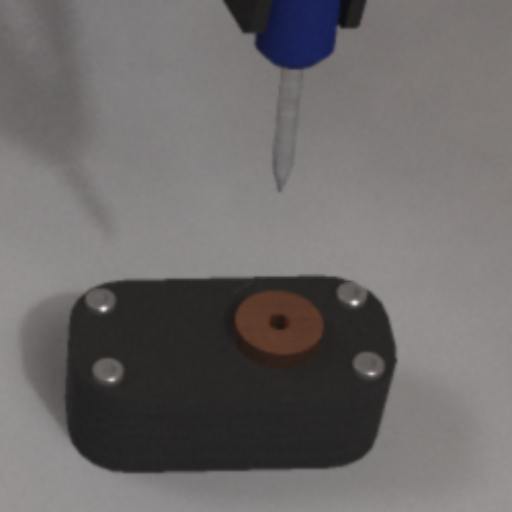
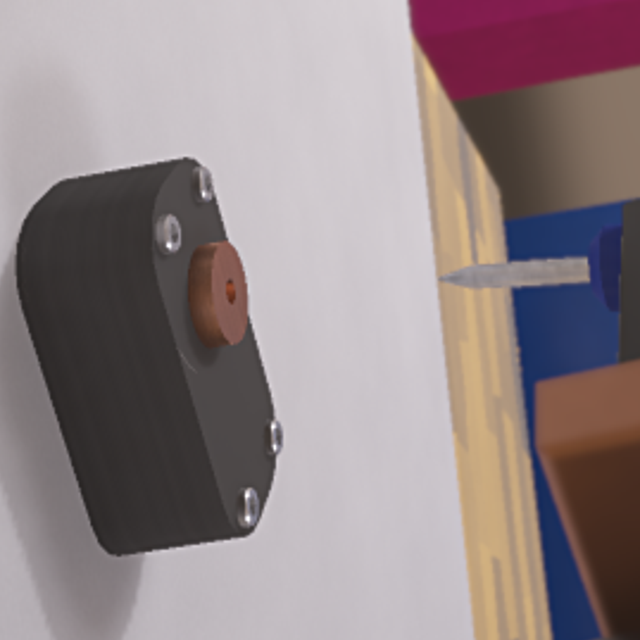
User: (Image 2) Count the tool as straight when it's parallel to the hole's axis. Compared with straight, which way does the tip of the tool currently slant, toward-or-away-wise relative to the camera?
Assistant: Away from the camera
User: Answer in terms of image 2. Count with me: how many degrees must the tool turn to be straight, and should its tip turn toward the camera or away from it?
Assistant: 9 degrees, toward the camera.
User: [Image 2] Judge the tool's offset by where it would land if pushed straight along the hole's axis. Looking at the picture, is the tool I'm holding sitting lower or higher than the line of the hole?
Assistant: lower
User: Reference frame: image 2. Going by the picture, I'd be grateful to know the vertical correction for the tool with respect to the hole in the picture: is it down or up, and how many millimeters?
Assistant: Up, 3.0 mm
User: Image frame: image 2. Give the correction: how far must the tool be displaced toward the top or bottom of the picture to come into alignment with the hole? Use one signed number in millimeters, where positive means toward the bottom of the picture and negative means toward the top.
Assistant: -3.0 mm
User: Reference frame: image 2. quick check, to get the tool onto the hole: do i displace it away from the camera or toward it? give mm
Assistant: toward the camera, 2.2 mm
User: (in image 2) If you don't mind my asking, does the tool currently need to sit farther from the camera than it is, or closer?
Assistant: closer
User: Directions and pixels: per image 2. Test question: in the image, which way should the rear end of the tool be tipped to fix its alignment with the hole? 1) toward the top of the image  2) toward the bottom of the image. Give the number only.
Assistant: 1
